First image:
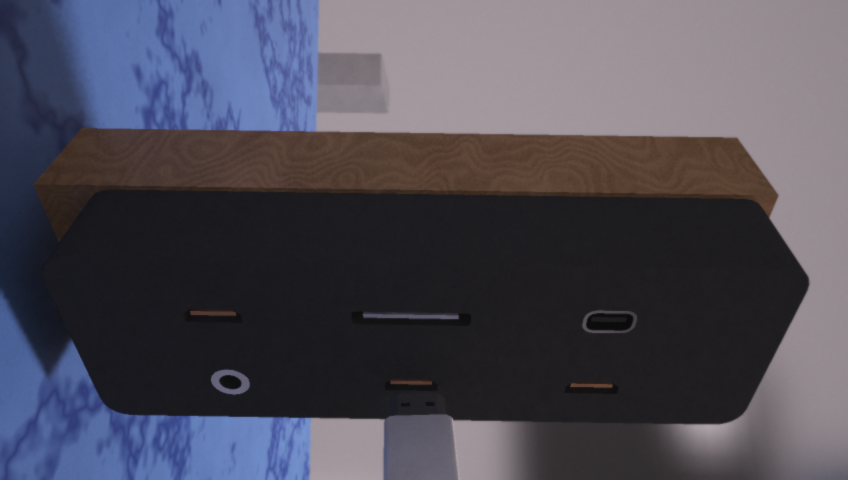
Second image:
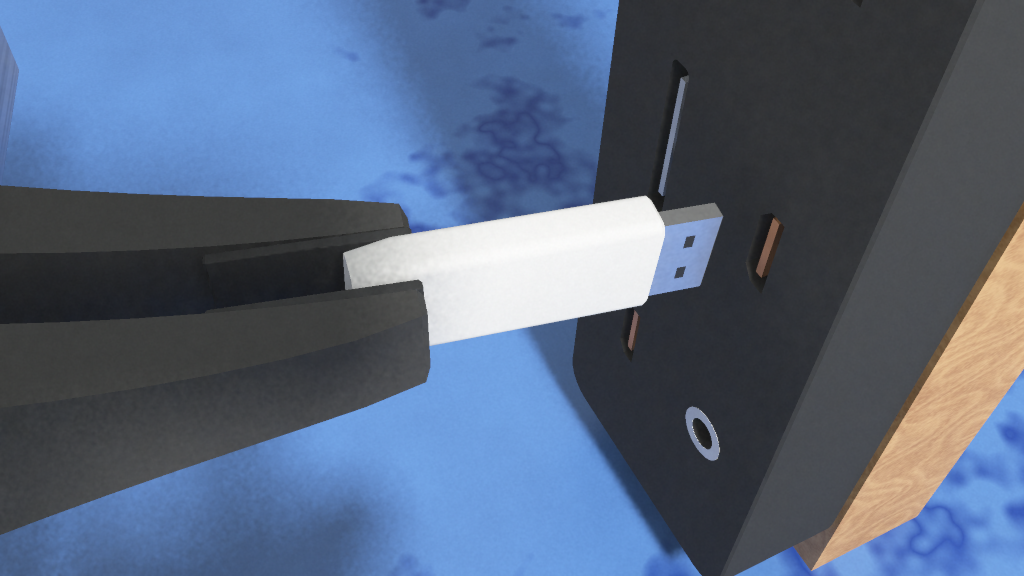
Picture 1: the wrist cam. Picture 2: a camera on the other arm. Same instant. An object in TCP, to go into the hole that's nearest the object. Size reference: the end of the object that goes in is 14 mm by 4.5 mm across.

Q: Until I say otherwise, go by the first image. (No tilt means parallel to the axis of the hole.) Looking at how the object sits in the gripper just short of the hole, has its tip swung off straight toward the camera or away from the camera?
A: Its tip has swung 10° away from the camera.
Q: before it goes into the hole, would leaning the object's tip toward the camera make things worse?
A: no
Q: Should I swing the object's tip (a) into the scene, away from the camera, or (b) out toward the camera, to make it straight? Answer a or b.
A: b
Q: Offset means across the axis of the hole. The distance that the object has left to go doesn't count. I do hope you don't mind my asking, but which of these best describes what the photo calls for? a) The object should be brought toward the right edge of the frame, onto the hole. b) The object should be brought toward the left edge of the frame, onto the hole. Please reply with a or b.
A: b
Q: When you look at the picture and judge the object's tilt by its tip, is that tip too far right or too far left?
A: The tip is too far left.
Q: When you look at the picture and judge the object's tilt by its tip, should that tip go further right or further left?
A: The tip should go further right.
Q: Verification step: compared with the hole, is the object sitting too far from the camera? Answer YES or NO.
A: NO
